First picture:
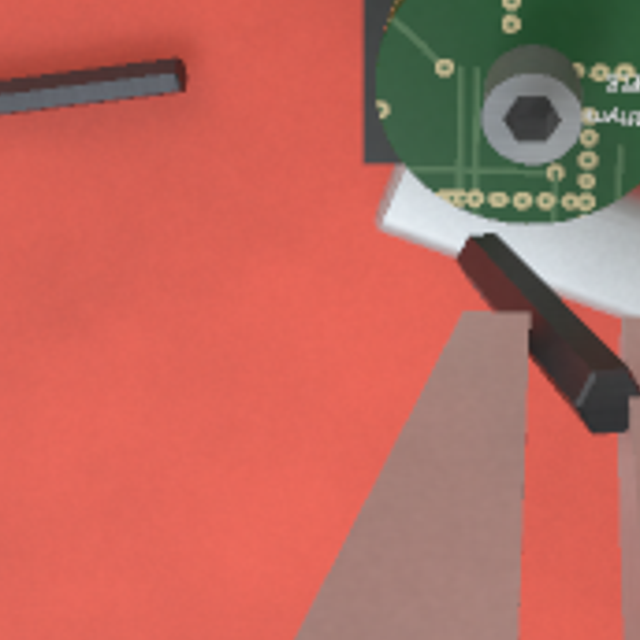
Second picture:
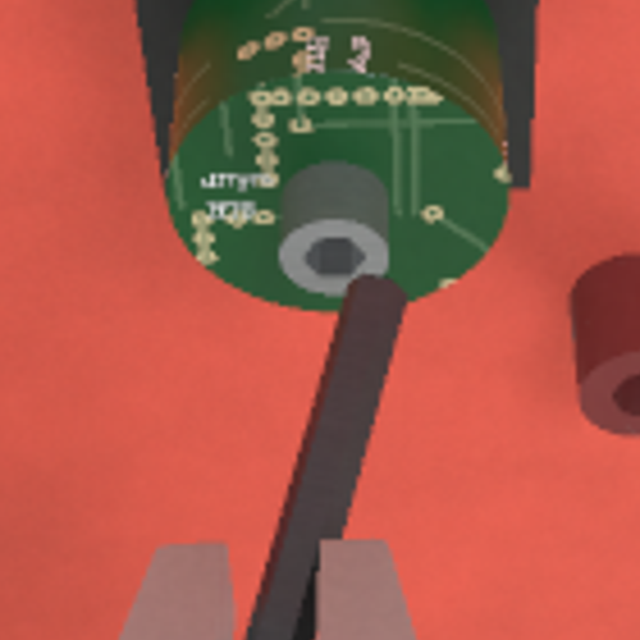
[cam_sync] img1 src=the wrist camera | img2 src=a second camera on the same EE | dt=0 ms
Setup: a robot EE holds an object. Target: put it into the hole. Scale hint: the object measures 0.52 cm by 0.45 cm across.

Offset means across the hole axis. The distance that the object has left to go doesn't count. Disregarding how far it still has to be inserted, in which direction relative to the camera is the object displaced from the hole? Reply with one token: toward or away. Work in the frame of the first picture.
away
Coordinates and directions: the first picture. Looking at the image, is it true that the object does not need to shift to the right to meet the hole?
No
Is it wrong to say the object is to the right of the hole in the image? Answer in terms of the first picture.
Yes
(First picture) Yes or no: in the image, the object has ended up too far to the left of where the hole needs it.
Yes
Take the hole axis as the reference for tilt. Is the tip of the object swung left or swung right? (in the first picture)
It's swung left.
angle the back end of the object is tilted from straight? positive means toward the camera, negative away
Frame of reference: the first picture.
+17°
